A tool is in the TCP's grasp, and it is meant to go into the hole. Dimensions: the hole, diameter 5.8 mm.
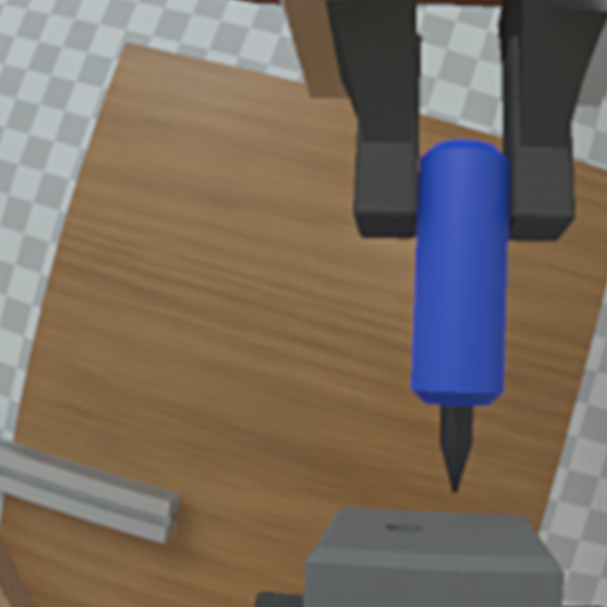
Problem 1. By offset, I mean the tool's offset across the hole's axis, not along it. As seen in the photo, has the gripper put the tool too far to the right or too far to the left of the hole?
It has put it too far to the right.
